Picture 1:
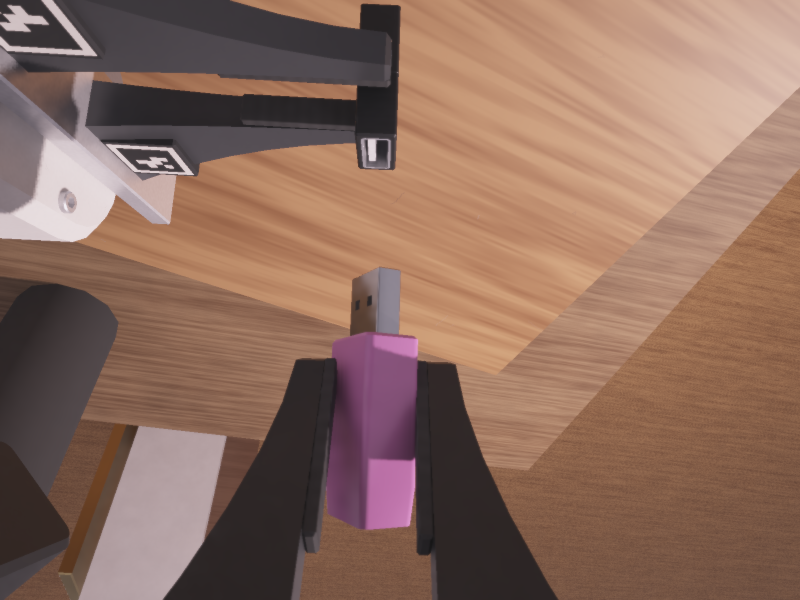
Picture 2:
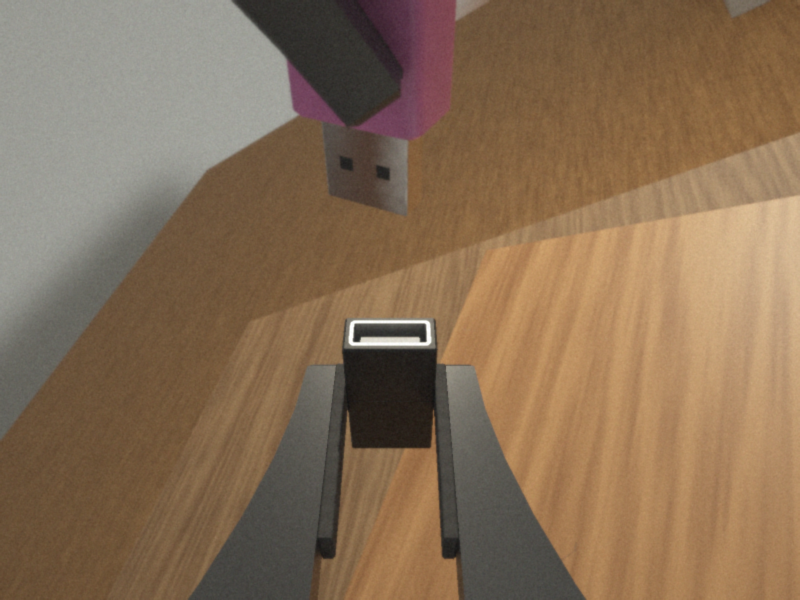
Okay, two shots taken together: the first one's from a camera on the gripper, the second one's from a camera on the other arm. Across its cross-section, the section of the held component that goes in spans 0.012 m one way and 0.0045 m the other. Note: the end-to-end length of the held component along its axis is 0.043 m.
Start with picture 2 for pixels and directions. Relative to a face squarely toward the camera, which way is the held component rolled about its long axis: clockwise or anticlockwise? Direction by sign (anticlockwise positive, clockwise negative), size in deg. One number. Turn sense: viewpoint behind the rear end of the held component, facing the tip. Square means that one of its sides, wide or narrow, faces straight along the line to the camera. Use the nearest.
-30
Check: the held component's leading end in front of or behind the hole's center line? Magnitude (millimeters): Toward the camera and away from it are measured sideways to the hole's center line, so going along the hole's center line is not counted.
behind, 1 mm
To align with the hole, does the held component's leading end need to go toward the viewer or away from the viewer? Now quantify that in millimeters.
toward, 1 mm
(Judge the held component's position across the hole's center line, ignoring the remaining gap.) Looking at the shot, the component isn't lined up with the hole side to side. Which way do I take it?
Right
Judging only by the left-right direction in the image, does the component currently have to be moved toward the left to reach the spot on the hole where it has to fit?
No
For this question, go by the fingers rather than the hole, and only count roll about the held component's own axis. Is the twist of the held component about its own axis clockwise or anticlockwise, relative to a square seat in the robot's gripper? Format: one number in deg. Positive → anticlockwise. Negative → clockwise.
-27
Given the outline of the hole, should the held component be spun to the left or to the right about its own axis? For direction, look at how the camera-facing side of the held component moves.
right
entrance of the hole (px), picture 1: (376, 154)
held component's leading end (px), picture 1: (375, 274)
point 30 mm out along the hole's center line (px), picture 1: (370, 302)
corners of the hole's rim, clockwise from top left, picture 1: (363, 139), (388, 139), (387, 167), (365, 166)
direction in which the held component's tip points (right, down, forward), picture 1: [0.03, -0.98, 0.19]
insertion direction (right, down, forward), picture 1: [0.03, -0.98, 0.19]
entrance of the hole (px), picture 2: (390, 332)
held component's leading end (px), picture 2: (374, 198)
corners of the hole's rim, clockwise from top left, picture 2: (353, 322), (426, 322), (427, 343), (351, 343)
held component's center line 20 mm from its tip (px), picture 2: (369, 43)
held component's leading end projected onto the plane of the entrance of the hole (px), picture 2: (379, 329)
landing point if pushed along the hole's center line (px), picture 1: (380, 150)
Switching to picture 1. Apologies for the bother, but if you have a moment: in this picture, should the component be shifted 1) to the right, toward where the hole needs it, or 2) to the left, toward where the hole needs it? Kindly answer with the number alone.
2
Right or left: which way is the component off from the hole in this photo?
It's off to the right.
